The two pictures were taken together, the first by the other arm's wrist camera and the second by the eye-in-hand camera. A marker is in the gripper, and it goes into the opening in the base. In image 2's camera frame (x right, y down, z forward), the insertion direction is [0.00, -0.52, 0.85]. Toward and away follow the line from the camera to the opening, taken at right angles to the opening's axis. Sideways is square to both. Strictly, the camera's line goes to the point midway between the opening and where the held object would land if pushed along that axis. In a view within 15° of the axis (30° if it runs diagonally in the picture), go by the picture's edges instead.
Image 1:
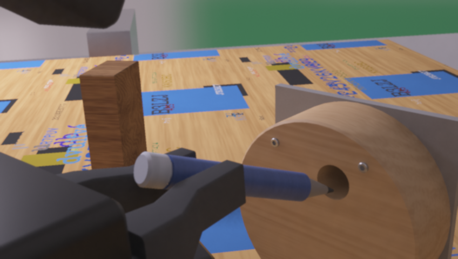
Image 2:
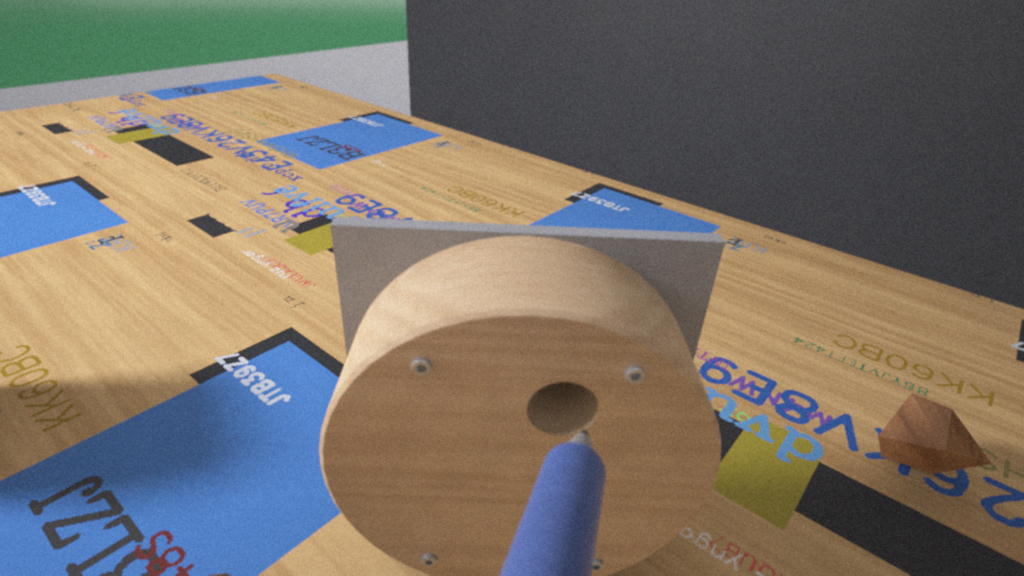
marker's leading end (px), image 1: (332, 190)
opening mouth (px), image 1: (332, 182)
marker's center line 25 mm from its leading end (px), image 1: (288, 185)
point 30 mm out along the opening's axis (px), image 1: (290, 209)
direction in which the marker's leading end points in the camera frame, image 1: [0.80, 0.14, 0.59]
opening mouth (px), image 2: (562, 409)
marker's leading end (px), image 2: (584, 432)
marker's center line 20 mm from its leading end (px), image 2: (572, 476)
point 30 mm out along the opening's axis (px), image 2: (575, 530)
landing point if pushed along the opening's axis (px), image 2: (581, 410)
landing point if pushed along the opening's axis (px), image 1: (341, 185)
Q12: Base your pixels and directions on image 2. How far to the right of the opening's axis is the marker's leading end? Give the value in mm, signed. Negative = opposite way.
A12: 4.0
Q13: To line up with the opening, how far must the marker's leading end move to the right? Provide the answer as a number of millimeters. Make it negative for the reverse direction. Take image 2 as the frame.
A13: -4.0
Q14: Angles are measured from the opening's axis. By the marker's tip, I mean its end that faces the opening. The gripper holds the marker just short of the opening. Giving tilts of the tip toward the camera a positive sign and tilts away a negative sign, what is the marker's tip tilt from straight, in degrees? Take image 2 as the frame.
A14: -24°
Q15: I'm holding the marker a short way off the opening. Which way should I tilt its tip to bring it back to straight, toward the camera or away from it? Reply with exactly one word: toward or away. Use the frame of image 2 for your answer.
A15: toward
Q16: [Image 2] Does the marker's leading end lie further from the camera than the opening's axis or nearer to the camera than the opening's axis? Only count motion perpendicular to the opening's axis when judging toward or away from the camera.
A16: further
